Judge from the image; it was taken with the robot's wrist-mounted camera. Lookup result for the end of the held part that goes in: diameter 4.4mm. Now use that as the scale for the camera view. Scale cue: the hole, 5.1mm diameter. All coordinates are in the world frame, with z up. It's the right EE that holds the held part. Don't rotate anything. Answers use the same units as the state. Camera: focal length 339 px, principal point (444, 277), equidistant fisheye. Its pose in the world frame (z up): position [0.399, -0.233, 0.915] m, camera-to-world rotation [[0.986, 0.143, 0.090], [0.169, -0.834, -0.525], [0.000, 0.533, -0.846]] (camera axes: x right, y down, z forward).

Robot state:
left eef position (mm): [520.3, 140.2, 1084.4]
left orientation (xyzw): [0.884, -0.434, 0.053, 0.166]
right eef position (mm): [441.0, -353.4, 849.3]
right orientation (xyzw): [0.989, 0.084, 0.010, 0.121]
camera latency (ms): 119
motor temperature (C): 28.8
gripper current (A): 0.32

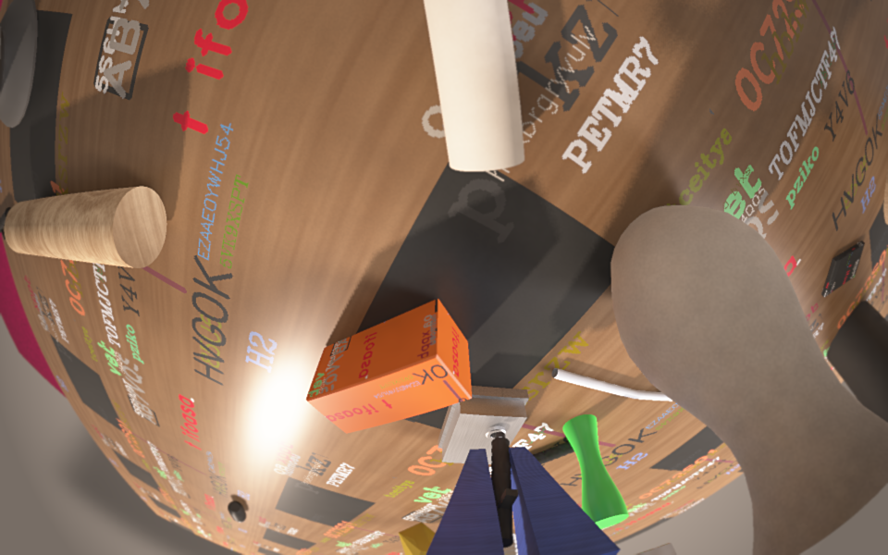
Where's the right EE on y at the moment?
-353.4
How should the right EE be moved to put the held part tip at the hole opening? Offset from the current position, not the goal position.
[-0.8, -3.1, -1.7]
